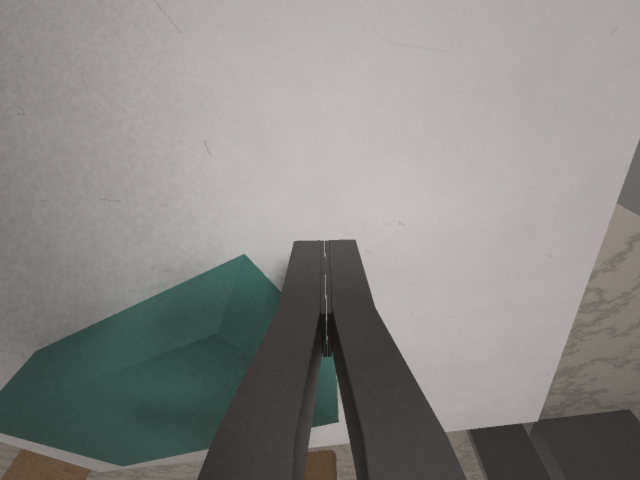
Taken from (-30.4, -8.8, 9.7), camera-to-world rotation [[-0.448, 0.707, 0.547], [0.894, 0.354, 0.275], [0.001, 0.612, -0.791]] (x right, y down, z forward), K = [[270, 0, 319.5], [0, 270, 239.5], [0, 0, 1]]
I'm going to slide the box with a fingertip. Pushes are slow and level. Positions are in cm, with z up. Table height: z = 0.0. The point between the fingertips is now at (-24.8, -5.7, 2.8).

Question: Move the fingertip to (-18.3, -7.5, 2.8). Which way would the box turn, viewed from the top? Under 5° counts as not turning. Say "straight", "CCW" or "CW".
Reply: straight

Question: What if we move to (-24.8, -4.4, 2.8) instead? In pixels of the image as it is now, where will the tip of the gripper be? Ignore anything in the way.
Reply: (357, 274)

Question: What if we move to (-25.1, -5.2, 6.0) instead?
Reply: (351, 347)

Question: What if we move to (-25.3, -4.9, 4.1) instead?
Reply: (356, 290)

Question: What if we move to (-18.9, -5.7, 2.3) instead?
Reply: (269, 336)

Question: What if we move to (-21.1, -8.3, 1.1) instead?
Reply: (234, 272)

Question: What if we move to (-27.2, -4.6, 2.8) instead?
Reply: (393, 222)
